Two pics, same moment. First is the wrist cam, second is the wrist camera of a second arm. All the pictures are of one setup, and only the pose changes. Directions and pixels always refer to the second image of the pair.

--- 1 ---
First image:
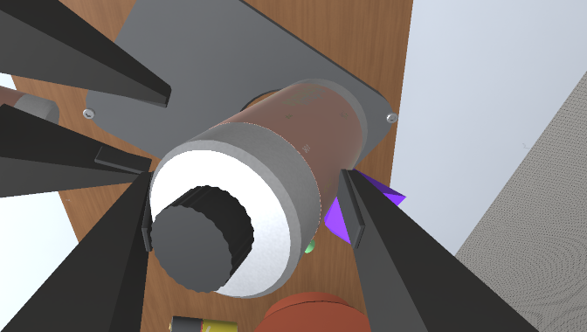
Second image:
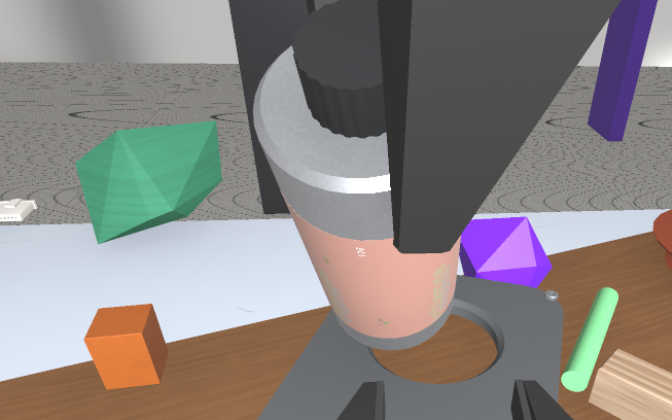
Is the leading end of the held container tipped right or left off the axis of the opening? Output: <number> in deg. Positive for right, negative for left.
2
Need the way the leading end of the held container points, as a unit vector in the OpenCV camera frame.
[0.01, 0.38, 0.93]

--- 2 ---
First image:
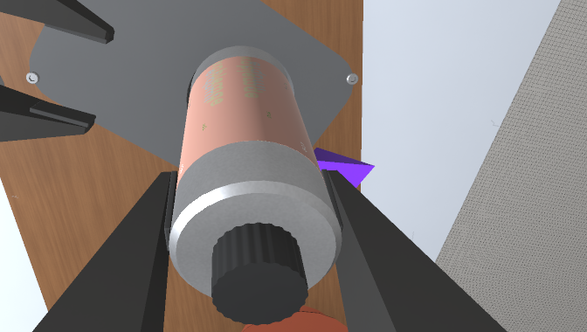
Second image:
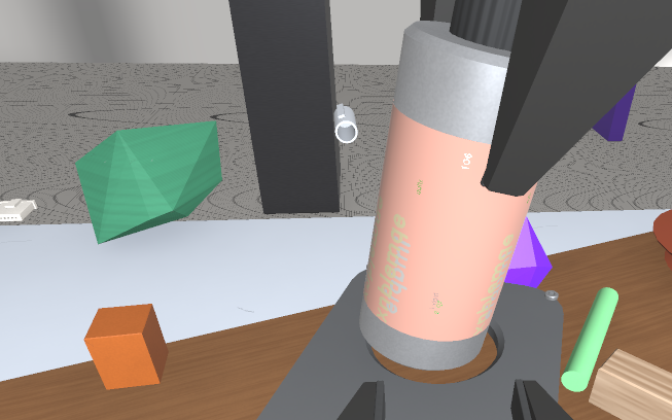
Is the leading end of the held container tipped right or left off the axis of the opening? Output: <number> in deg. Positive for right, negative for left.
-9
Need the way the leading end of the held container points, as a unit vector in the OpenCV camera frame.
[-0.19, 0.79, 0.58]

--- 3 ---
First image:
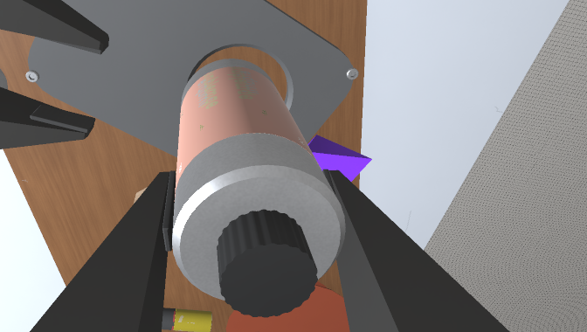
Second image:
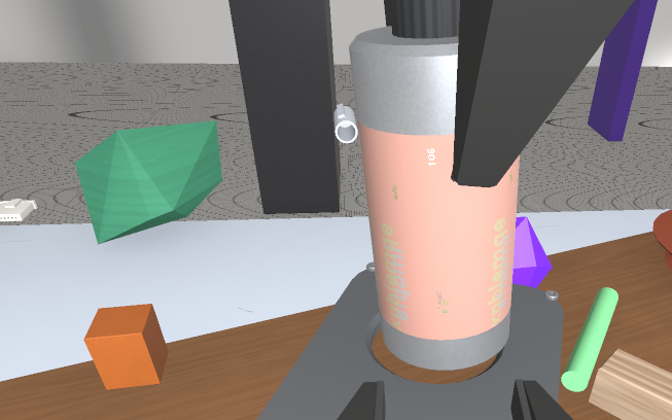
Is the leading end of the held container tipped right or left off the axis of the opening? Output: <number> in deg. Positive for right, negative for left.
4
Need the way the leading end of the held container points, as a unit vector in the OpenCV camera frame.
[0.05, 0.81, 0.58]

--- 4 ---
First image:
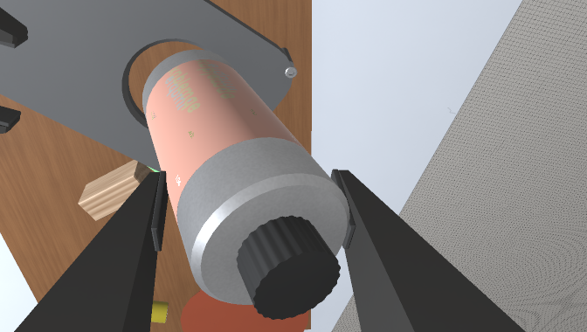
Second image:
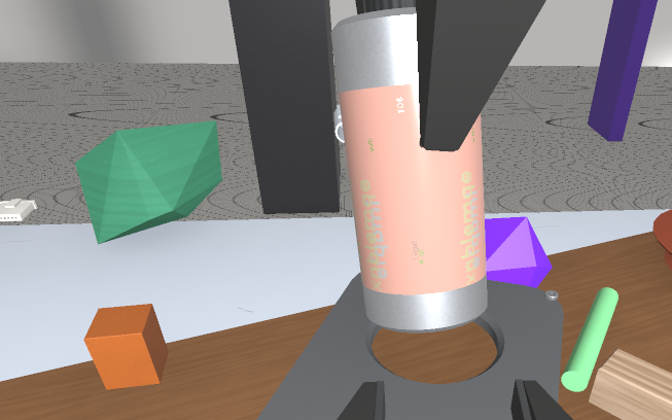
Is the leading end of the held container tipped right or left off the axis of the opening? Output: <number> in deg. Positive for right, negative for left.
7
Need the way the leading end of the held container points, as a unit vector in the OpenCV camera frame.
[0.08, 0.93, 0.36]

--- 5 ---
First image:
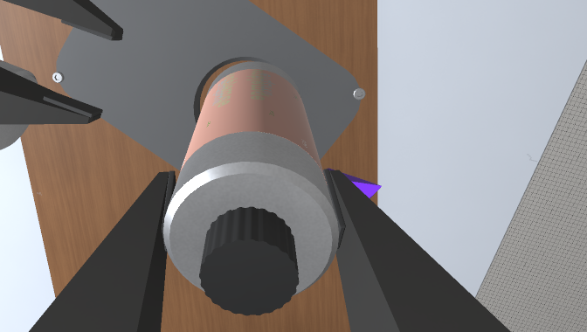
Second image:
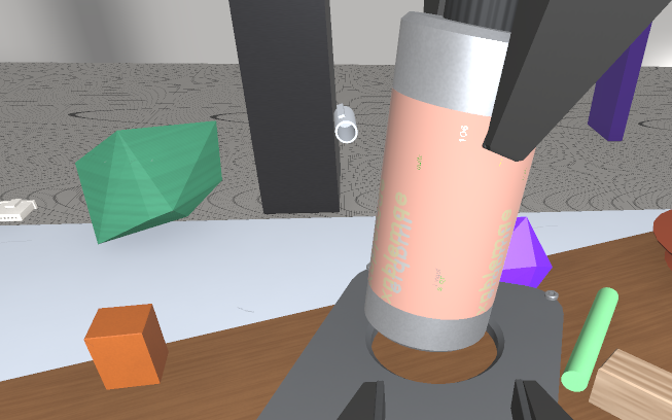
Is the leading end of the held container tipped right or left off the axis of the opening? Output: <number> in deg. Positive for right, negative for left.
-8
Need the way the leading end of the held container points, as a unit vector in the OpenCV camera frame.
[-0.16, 0.84, 0.52]
